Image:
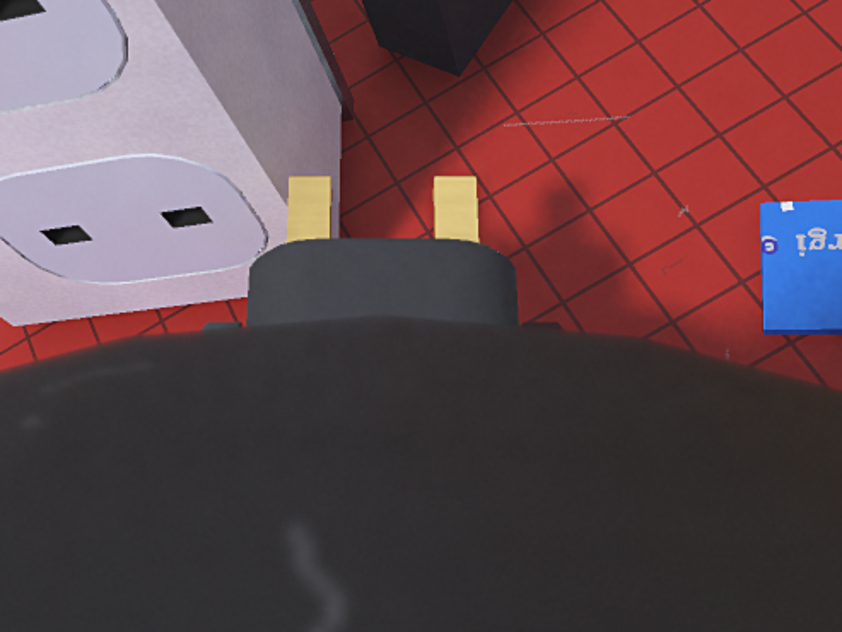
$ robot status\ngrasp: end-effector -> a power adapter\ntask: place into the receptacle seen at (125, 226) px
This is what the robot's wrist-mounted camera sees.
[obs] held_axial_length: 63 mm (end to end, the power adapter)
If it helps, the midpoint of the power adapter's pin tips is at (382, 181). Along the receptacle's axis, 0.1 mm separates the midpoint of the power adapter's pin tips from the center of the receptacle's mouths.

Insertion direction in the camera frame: [0.00, -0.93, 0.38]
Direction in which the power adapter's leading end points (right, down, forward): [0.00, -0.93, 0.38]
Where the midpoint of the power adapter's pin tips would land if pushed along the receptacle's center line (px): (382, 180)
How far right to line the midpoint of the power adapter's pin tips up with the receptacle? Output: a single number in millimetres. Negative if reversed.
-40.0
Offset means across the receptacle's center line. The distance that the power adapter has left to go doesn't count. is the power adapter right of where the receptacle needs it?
yes
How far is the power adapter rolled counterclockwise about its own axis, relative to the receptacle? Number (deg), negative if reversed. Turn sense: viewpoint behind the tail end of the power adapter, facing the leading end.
-15
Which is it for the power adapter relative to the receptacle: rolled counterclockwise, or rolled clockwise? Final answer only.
Clockwise
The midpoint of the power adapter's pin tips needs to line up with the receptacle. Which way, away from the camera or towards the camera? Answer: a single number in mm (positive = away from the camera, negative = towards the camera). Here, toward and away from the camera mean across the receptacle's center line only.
19.9
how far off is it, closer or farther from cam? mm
closer, 19.9 mm
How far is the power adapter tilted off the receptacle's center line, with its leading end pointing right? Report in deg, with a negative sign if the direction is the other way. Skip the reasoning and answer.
0
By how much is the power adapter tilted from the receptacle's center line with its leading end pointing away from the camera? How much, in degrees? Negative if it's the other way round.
0
